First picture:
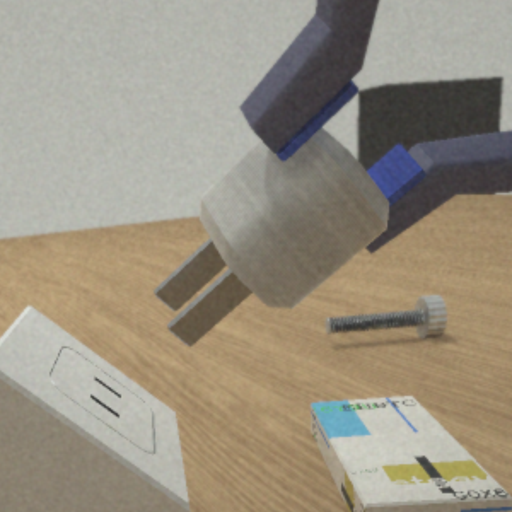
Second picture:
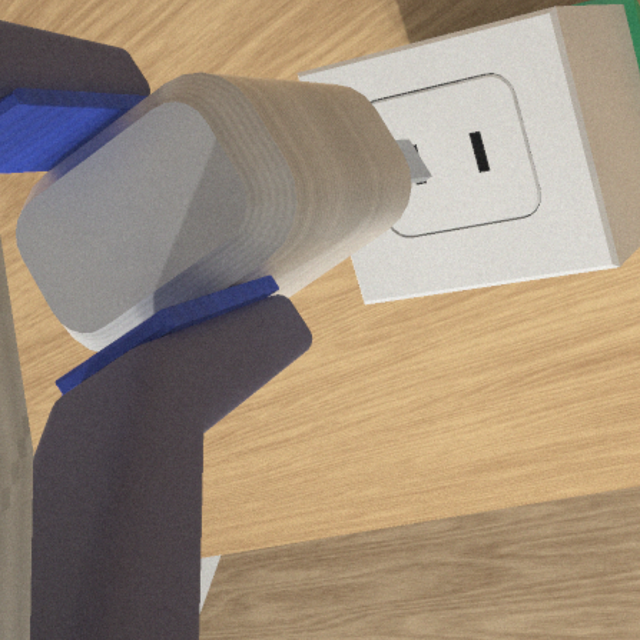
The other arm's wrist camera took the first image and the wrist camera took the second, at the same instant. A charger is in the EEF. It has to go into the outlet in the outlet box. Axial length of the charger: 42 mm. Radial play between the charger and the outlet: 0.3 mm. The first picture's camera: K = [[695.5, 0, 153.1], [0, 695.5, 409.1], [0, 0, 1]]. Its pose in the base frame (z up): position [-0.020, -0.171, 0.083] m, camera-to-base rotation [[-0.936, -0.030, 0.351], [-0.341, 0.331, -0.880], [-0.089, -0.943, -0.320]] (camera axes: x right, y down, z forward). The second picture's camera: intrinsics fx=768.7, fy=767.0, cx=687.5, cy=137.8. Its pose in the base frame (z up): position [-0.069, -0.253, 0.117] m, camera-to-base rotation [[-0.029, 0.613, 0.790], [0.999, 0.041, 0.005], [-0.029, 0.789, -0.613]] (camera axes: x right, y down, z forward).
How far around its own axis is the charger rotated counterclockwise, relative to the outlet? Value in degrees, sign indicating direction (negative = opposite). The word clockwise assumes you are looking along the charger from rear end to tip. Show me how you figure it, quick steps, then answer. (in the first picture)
Across its tip, its midline runs from (159, 310) to (180, 327)
Matched to the outlet, that would run from (159, 307) to (181, 330)
So it's rolled about 22° counterclockwise
=> +22
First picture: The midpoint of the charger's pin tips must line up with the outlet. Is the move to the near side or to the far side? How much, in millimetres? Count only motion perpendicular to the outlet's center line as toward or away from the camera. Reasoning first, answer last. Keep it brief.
The first picture: tip at (170, 319), outlet at (106, 396)
The second picture: tip at (383, 184), outlet at (447, 158)
Let g be the gap along the axis, d the offset away from the first picture's camera, and s the offset to the right in the first picture
s ≈ 0.5 mm
In the first picture it looks 19.4 mm out along the axis: 0.96 g + 0.27 d = 19.4
In the second picture it looks 9.5 mm out along the axis: 0.56 g + 0.8 d - 0.23 s = 9.5
Solving: g = 21.0 mm, d = -2.6 mm
=> Far side, 2.6 mm
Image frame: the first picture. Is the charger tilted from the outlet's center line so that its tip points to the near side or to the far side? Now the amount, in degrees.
Far side, 6°
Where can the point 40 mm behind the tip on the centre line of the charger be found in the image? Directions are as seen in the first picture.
(335, 168)
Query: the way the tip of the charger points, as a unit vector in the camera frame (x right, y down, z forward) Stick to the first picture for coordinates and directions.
[-0.72, 0.62, 0.33]
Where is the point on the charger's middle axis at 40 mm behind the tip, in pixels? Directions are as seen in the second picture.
(150, 215)
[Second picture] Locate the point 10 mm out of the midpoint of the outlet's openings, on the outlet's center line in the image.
(413, 171)
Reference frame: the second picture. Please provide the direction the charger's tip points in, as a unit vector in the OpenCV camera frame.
[0.15, -0.02, 0.99]
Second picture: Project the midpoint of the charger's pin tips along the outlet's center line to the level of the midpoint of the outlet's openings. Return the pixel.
(460, 155)
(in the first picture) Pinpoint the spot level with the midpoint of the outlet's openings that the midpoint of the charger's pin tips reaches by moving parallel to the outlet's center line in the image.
(106, 400)
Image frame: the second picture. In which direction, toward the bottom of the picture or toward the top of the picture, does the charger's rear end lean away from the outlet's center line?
Up
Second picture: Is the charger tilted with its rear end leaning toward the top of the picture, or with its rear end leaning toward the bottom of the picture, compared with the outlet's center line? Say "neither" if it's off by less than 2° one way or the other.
Up
